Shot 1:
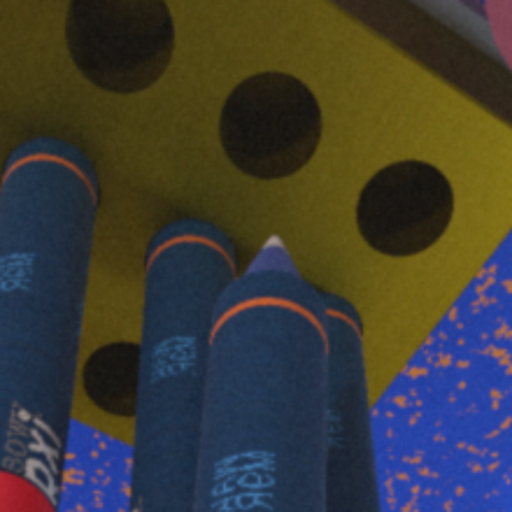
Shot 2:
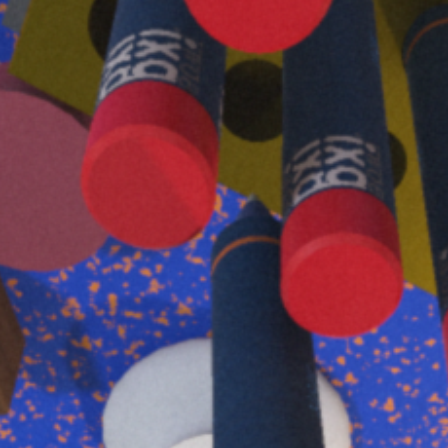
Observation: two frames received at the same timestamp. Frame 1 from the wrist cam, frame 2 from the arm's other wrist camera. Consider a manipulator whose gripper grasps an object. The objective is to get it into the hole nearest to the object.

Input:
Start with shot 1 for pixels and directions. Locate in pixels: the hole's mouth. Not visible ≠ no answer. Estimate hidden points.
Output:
(270, 127)
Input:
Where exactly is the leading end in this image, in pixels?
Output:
(274, 241)
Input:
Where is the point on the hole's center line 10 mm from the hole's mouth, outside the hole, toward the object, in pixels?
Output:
(271, 155)
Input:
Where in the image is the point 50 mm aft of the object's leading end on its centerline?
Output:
(262, 450)
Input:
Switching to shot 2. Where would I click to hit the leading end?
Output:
(253, 198)
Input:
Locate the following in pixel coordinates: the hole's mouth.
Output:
(256, 102)
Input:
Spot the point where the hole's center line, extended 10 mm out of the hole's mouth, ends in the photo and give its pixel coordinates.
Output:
(255, 125)
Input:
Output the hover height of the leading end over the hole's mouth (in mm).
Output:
38 mm
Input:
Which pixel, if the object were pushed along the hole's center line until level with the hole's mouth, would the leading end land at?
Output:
(256, 101)
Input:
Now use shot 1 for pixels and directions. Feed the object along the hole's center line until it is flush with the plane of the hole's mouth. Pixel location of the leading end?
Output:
(269, 127)
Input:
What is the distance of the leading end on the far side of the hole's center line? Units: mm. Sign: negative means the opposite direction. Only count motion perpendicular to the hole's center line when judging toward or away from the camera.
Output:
0
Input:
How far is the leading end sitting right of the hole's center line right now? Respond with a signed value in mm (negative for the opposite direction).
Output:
0
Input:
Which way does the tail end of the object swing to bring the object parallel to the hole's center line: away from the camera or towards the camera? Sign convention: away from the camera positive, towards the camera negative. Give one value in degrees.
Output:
-2.1
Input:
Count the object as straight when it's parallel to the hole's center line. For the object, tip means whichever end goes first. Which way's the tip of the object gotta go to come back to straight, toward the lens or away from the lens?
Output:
Away
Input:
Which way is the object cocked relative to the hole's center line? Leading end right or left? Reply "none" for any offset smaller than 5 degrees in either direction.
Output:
none
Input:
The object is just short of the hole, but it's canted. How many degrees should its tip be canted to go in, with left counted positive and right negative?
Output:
+3.2°
